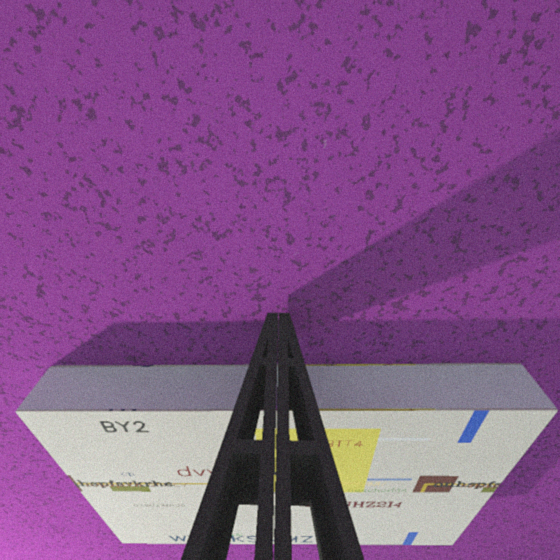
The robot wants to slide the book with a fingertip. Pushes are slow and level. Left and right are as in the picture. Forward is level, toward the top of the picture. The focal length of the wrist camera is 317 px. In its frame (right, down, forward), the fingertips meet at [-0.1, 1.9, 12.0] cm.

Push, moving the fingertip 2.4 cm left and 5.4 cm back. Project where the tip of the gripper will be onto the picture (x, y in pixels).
[227, 414]

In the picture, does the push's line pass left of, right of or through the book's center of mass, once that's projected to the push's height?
Left of it

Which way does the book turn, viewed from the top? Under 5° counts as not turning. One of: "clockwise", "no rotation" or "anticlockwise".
anticlockwise
